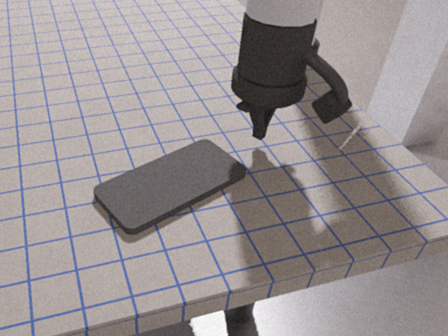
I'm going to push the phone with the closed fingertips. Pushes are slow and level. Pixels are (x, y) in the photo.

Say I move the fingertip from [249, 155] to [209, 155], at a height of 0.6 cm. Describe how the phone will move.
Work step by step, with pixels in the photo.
In the photo, it goes mostly left.
The center of mass is at [172, 181].
The push's line passes above the center of mass.
Pushing left, above the center of mass, turns it counterclockwise.
Answer: It slides, and turns counterclockwise by about 10° (seen from above).
